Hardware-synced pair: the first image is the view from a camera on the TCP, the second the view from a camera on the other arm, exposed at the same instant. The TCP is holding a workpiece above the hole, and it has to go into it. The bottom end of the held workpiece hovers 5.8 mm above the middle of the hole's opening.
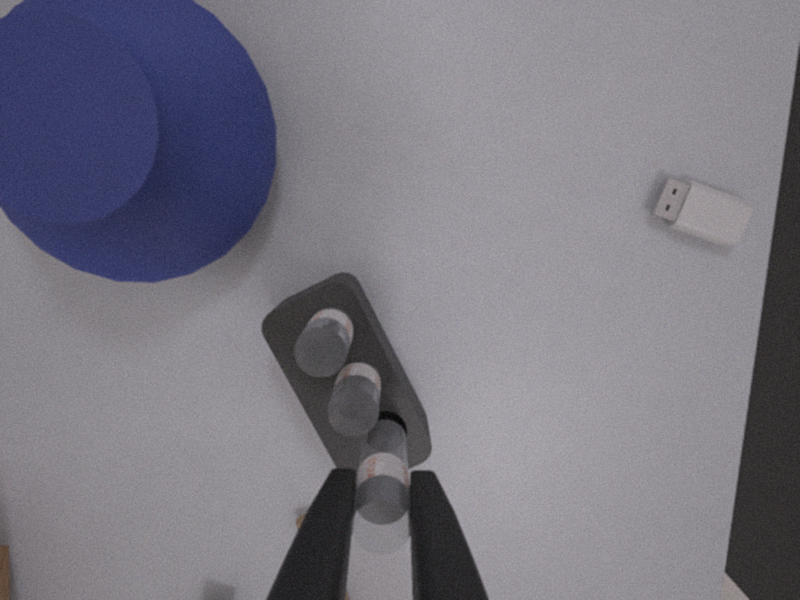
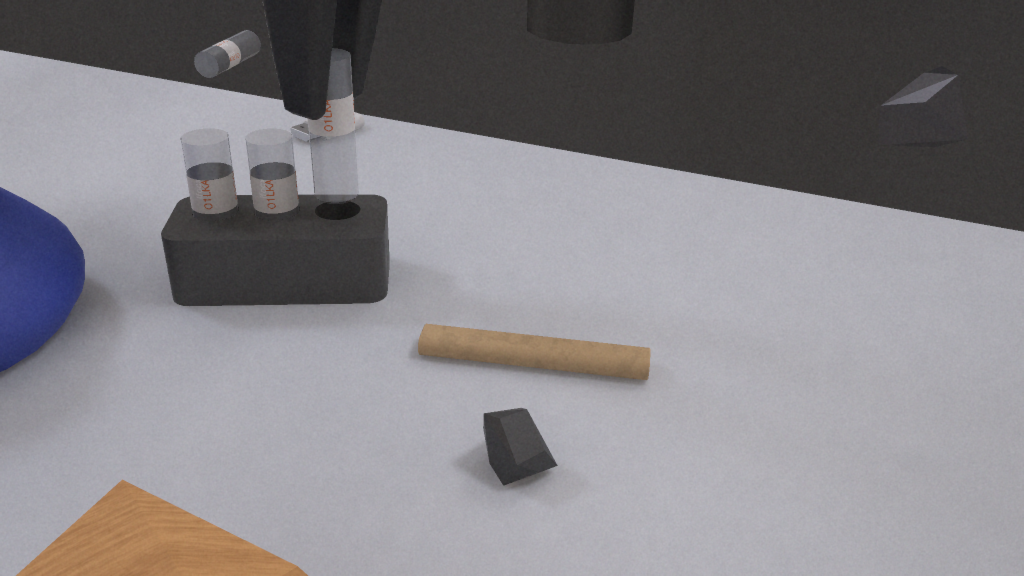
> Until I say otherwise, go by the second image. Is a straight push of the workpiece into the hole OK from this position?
Yes. It's lined up and straight, so slide it straight in.
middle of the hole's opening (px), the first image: (385, 431)
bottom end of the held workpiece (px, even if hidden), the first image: (384, 439)
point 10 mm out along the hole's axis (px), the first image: (384, 444)
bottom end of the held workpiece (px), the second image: (336, 195)
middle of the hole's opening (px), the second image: (337, 209)
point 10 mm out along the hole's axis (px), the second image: (335, 184)
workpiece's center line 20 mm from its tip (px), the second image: (332, 142)
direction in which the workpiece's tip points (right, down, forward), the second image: [-0.03, 0.86, 0.51]
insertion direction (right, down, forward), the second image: [-0.03, 0.86, 0.51]
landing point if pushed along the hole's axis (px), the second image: (337, 210)
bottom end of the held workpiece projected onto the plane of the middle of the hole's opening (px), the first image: (384, 432)
